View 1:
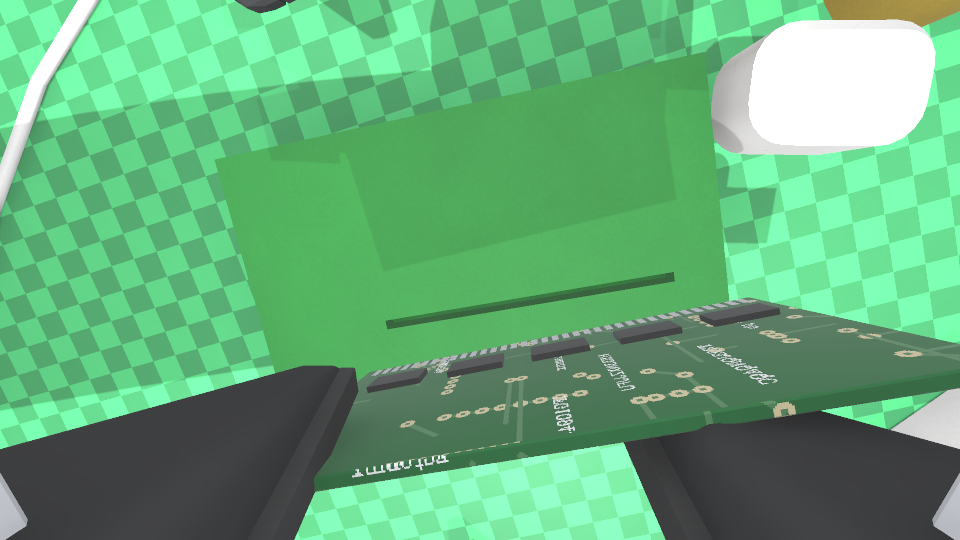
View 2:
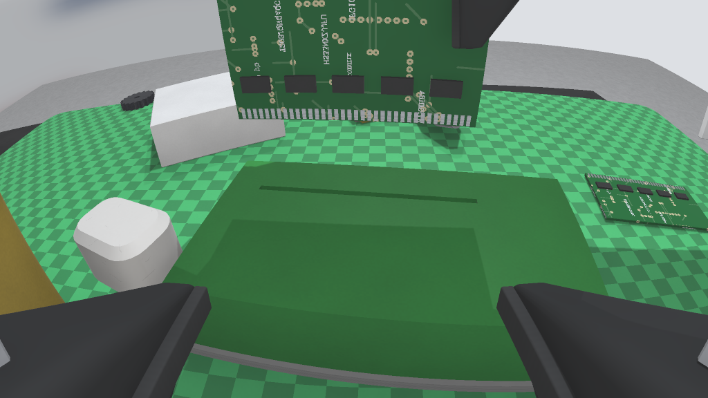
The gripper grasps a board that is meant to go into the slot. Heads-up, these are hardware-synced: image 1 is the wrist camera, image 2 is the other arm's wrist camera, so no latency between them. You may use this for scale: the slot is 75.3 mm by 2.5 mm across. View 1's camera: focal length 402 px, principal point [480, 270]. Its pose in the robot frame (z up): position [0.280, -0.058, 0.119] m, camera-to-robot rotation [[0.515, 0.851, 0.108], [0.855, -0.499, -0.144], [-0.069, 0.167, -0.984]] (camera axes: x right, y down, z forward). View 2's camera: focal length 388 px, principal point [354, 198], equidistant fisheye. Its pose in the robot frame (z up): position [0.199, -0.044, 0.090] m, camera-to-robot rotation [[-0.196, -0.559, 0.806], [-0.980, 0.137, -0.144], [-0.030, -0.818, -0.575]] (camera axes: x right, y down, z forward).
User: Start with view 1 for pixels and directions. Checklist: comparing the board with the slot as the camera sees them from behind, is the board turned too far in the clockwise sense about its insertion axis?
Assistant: No
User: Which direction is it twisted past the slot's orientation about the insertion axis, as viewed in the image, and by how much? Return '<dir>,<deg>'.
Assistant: counterclockwise,3
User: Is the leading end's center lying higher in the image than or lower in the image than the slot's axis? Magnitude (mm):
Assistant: lower, 1 mm
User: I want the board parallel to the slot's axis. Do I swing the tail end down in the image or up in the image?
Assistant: down
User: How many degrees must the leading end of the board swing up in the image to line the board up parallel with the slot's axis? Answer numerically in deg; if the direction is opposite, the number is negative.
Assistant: 6
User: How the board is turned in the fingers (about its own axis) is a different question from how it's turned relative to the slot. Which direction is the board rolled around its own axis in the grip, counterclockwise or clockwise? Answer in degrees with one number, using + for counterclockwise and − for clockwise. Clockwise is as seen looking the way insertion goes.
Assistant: 13
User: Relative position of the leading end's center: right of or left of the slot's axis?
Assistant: right
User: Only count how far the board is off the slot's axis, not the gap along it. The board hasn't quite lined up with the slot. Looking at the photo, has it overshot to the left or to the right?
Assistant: It has overshot to the right.
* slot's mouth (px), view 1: [525, 301]
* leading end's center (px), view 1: [548, 340]
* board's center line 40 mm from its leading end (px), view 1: [572, 434]
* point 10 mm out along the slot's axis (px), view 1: [527, 312]
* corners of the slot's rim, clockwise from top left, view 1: [388, 320], [670, 272], [671, 281], [390, 328]
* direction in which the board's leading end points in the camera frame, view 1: [0.11, -0.05, 0.99]
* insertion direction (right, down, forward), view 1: [0.07, -0.17, 0.98]
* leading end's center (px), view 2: [354, 119]
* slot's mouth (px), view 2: [365, 193]
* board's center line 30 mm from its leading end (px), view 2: [351, 25]
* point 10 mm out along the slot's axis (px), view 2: [364, 168]
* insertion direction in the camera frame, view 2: [0.03, 0.82, 0.57]
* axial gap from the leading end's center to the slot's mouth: 26 mm
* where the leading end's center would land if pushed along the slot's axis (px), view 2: [356, 190]
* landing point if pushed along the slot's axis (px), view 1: [538, 306]
